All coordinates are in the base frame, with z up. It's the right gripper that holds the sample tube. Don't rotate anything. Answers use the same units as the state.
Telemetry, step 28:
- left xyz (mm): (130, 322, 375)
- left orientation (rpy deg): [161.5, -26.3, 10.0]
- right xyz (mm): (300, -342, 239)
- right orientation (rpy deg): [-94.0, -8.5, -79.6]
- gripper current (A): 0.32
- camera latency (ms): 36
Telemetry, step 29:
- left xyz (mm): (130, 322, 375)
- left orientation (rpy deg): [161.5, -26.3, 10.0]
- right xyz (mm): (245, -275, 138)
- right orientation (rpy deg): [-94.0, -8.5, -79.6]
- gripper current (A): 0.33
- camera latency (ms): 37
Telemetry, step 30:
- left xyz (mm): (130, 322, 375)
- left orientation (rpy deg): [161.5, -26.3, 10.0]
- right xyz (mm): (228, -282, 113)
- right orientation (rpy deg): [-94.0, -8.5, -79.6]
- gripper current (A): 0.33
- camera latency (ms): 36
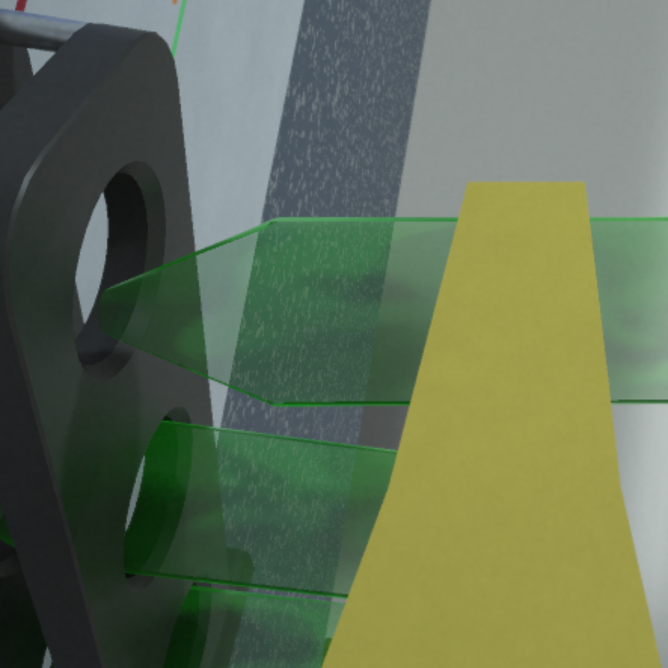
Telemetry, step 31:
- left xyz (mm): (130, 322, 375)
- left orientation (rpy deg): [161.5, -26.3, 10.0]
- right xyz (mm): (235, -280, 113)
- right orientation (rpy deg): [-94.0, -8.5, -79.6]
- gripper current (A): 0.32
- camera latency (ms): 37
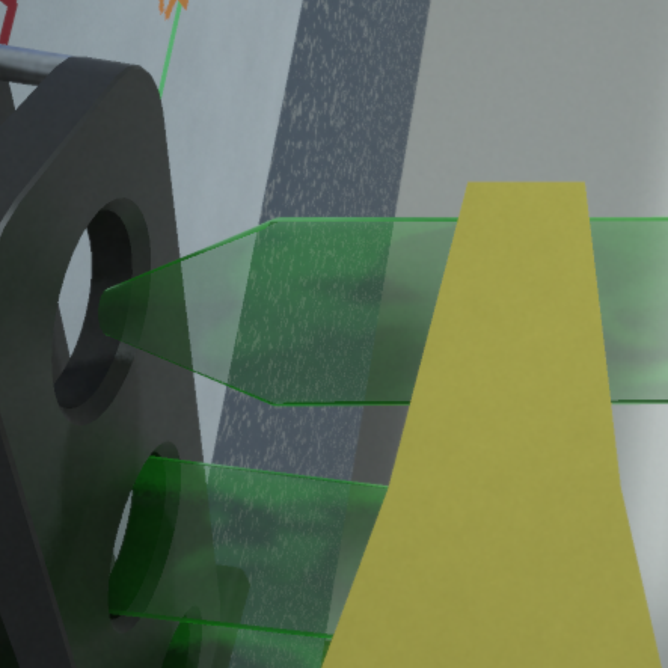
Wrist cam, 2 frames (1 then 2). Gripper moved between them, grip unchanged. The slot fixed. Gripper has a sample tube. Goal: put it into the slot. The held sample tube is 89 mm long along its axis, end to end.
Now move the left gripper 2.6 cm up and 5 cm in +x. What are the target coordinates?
(180, 322, 401)
